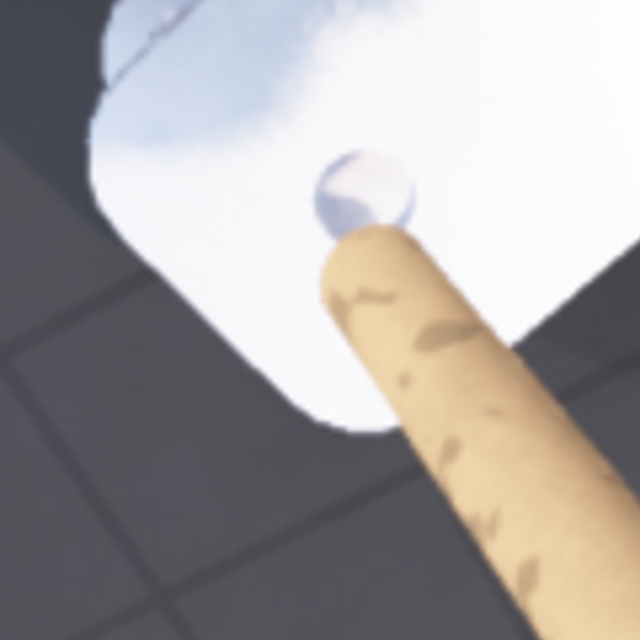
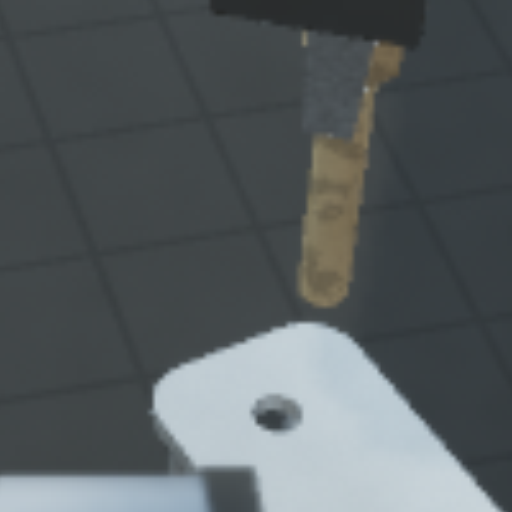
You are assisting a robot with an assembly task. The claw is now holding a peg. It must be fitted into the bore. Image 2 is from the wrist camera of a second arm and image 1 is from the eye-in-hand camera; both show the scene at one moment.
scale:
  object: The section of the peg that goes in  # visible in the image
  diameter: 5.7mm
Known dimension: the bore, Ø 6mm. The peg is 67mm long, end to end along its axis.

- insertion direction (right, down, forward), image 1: [-0.07, -0.47, 0.88]
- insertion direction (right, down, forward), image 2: [-0.01, 0.72, 0.69]
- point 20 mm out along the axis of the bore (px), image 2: (294, 295)
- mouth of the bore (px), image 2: (277, 413)
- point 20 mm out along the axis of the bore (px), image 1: (397, 329)
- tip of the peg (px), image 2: (323, 285)
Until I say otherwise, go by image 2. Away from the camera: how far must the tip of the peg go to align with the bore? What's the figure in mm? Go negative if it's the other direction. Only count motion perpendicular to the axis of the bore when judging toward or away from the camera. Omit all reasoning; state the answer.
-1.0
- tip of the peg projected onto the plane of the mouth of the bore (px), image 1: (344, 148)
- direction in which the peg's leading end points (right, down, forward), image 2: [0.04, 0.59, 0.80]
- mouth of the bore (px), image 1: (364, 199)
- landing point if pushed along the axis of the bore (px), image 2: (304, 411)
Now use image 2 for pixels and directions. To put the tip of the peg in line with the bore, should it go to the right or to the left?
left
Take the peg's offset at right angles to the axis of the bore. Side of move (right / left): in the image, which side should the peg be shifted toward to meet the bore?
Left
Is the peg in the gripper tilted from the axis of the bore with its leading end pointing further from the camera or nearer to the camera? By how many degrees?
further, 10 deg
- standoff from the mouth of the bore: 21.2 mm
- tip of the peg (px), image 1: (375, 280)
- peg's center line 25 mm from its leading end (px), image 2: (339, 152)
